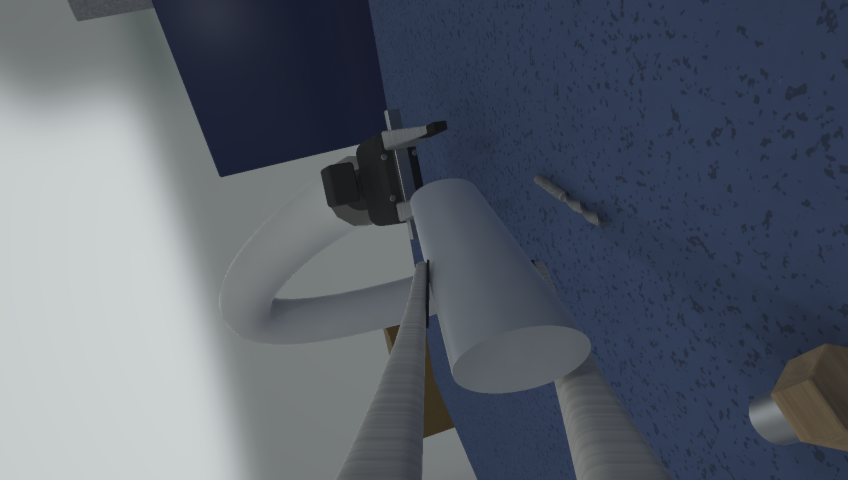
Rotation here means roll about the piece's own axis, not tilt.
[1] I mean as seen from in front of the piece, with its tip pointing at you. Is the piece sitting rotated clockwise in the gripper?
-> yes

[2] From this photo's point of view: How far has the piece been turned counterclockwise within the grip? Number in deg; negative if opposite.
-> 10.3
